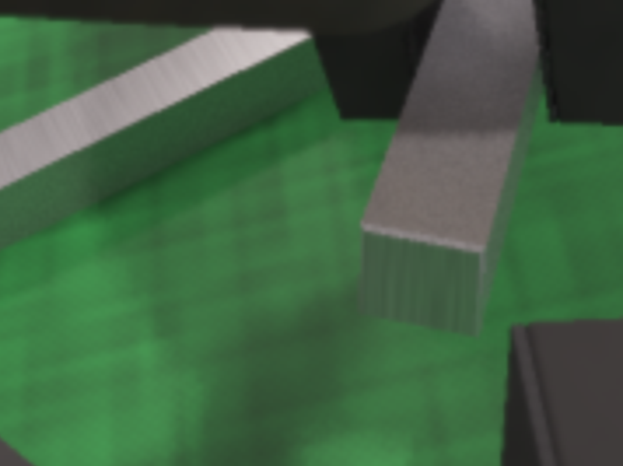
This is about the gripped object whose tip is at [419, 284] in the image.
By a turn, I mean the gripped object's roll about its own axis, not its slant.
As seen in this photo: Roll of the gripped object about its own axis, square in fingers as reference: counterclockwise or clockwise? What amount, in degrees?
clockwise, 11°
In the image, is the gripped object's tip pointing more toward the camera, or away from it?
toward
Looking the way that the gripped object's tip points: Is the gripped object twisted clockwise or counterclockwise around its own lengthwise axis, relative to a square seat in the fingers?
counterclockwise
